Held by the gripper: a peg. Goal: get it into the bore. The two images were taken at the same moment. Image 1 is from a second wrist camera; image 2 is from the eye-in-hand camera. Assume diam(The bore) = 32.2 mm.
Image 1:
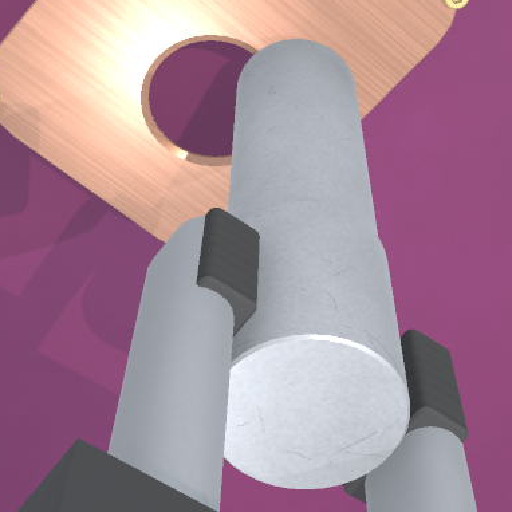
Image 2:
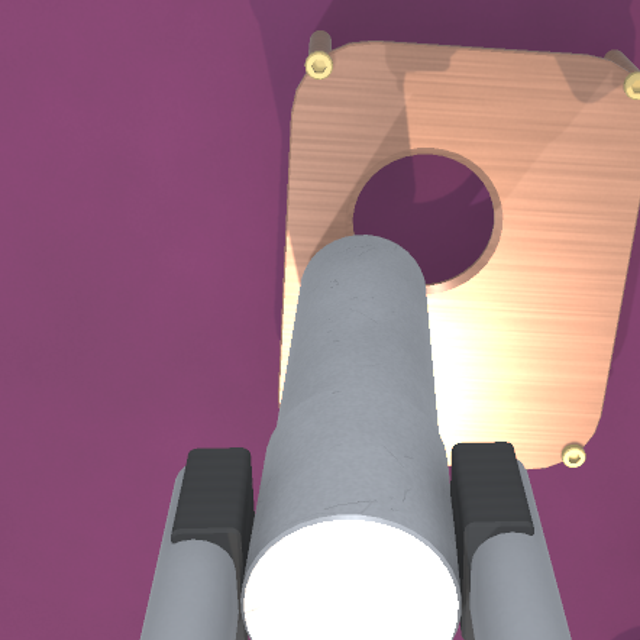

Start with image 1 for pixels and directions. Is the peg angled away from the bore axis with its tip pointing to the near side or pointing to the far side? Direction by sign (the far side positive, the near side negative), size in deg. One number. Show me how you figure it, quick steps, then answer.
Tip at (296, 89)
50 mm back along its center line: (300, 199)
If it were straight, that would be at (296, 190)
The difference has a component of 9.0 px to the far side
At about 4.33 px/mm, that's 9.0 / 4.33 = 2.1 mm
Its rear end leans asin(2.1 / 50) = 2° that way, so its tip points to the near side
Final answer: -2
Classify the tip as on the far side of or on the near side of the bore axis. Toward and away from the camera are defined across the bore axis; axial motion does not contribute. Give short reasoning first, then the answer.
Image 1: tip at (296, 89), bore at (213, 102)
Image 2: tip at (363, 290), bore at (423, 223)
Let g be the gap along the axis, d the offset away from image 1's camera, and s the offset to the right in image 1
s ≈ 20.0 mm
In image 1 it looks -6.3 mm out along the axis: 0.42 g + 0.9 d - 0.08 s = -6.3
In image 2 it looks 12.5 mm out along the axis: 0.38 g - 0.86 d + 0.33 s = 12.5
Solving: g = 1.8 mm, d = -6.1 mm
Final answer: Near side
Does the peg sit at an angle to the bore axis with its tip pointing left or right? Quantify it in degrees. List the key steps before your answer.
Tip at (296, 89)
50 mm back along its center line: (300, 199)
If it were straight, that would be at (296, 190)
The difference has a component of 4.1 px right
At about 4.95 px/mm, that's 4.1 / 4.95 = 0.8 mm
Its rear end leans asin(0.8 / 50) = 1° that way, so its tip points left
Final answer: Left, 1°
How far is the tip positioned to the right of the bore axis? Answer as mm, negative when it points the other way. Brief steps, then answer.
Tip at (296, 89), bore at (213, 102)
Gap along the axis ≈ 1.9 mm
Pushed straight in, it lands at (296, 86)
Its miss has a component of 81.4 px right
Scale that way ≈ 4.06 px/mm
Offset = 81.4 / 4.06 = 20.0 mm
Final answer: 20.0
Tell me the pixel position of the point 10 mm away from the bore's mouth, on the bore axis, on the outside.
(210, 119)
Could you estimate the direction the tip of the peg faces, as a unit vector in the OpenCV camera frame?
[-0.03, -0.46, 0.89]
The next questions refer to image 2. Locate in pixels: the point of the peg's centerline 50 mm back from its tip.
(359, 396)
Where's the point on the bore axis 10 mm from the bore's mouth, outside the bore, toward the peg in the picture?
(427, 240)
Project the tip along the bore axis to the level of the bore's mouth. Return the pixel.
(362, 286)
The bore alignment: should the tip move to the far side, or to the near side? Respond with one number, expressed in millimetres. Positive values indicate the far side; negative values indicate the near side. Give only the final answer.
-14.1
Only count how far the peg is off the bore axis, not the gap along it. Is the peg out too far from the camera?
Yes
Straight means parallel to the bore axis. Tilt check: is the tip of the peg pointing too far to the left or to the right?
right
